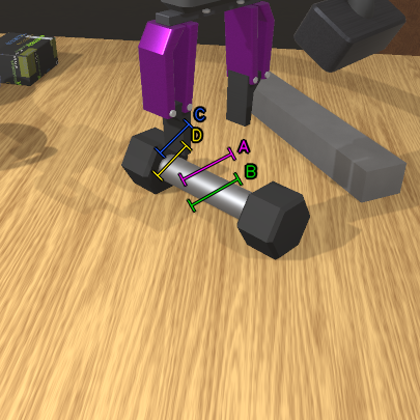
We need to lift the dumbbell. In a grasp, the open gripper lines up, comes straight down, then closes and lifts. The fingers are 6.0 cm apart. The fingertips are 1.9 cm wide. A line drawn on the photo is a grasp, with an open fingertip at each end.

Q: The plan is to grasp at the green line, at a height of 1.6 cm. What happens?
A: It's held firmly, and lifts cleanly.
